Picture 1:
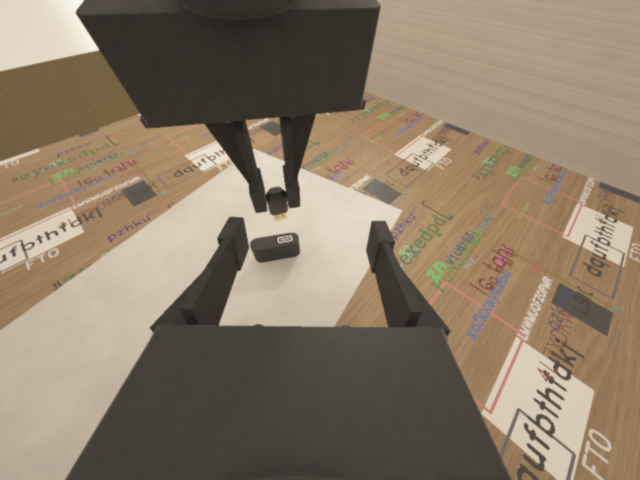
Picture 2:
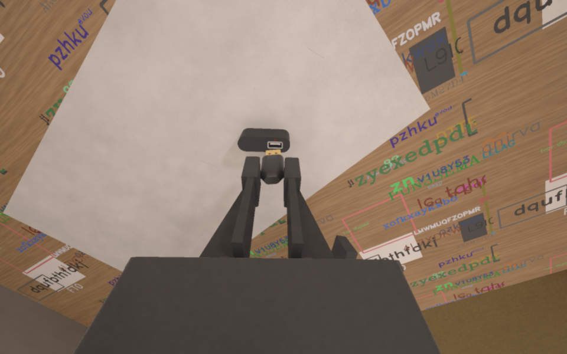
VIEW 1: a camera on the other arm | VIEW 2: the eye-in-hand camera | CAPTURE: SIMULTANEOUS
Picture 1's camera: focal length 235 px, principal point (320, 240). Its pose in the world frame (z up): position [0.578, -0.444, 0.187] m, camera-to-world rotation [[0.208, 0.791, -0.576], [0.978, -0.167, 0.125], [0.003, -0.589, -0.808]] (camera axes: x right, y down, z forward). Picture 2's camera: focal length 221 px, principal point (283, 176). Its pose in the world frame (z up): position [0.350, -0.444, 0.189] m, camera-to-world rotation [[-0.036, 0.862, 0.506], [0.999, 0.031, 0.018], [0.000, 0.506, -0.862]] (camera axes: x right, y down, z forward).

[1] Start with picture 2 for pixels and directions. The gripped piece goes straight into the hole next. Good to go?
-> Not yet. Tilt the gripped piece's rear end 6 deg to the near side, pivoting on its leading end. Turn it 7 deg clockwise, as seen from its rear end. Move the gripped piece 1.0 mm right and 4.8 mm to the far side. Then push it straight in.

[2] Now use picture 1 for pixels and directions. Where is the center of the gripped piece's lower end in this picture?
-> (280, 218)

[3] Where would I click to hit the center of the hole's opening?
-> (284, 239)

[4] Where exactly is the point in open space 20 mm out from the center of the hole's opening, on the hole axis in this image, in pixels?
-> (282, 226)

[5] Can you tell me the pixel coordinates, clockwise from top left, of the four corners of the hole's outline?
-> (278, 238), (290, 236), (291, 240), (279, 242)

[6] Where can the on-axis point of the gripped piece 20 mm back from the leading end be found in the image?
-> (277, 204)

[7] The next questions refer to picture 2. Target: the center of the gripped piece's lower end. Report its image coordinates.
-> (273, 152)

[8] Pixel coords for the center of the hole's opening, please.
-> (275, 145)

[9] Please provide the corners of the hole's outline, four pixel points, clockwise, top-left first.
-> (268, 142), (281, 142), (281, 147), (268, 147)

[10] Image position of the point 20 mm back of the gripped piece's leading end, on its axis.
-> (272, 165)

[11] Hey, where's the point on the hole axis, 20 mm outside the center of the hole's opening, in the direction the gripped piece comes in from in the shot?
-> (274, 153)

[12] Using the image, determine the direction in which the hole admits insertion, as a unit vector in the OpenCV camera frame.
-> [0.00, -0.51, 0.86]

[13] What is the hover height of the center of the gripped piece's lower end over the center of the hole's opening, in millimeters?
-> 27.5 mm

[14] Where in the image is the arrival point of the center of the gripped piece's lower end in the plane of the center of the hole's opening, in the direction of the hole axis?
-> (274, 140)

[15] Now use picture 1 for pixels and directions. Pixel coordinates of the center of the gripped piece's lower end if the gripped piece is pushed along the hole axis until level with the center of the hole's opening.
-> (283, 235)
